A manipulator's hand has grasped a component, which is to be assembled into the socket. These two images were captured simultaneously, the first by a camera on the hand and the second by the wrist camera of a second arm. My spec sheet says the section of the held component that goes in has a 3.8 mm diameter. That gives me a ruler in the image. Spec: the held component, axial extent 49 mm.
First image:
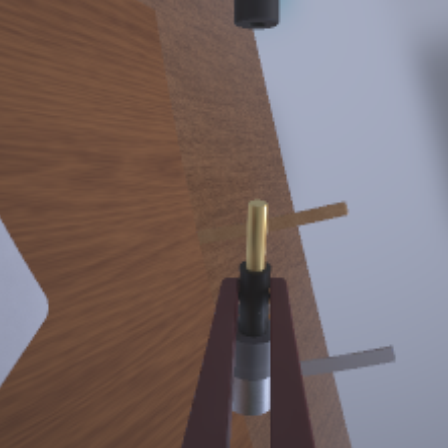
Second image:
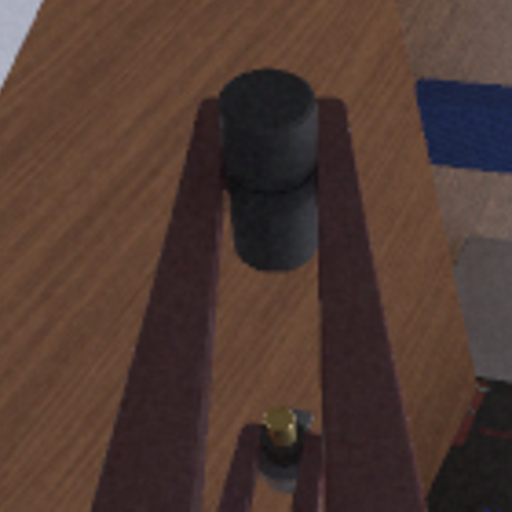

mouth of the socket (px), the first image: [256, 24]
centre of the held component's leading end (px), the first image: [258, 203]
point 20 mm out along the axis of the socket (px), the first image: [257, 122]
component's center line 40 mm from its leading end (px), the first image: [251, 372]
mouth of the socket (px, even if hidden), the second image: [276, 242]
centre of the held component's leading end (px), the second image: [279, 418]
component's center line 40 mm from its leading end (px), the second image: [287, 461]
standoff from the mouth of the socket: 35 mm
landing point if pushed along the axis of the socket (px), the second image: [266, 280]
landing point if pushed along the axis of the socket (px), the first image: [256, 17]
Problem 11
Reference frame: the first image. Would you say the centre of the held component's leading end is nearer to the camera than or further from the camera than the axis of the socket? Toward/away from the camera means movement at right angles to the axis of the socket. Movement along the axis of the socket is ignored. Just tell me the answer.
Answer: nearer
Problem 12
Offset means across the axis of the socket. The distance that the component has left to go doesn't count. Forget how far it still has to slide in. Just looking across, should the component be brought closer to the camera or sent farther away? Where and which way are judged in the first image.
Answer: farther away
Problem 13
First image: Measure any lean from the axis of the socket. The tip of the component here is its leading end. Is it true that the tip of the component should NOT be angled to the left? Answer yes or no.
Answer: no
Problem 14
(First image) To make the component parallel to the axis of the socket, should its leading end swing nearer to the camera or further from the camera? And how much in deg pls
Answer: further, 15°
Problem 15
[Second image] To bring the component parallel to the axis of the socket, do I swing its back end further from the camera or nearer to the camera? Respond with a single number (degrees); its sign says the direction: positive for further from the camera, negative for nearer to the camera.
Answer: -15
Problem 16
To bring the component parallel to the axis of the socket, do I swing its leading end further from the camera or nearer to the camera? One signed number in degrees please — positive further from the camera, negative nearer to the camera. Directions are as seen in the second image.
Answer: 15
